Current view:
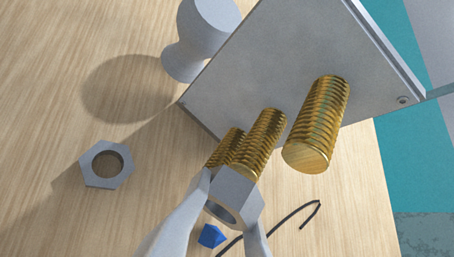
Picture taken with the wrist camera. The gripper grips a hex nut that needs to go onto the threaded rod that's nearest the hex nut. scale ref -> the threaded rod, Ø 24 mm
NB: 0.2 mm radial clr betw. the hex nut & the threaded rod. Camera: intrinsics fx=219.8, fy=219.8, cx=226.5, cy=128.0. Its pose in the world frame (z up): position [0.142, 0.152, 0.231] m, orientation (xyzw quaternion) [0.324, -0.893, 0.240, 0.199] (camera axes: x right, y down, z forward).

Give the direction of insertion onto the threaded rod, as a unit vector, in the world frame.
[0.00, -1.00, 0.00]
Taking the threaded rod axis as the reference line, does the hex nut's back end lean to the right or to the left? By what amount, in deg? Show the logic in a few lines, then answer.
Leading end at (235, 185)
20 mm back along its center line: (219, 211)
If it were straight, that would be at (221, 212)
The difference has a component of 1.5 px to the left
At about 1.64 px/mm, that's 1.5 / 1.64 = 0.9 mm
Its back end leans asin(0.9 / 20) = 3° that way, so its leading end points to the right
=> 3° left
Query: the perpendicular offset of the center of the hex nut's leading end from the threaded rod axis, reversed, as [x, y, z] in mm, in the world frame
[0.1, 0.0, 0.0]
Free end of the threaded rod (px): (242, 174)
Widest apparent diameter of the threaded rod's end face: 32 px
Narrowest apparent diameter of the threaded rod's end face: 14 px
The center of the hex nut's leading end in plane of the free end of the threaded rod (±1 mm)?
No
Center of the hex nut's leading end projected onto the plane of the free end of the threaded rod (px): (242, 174)
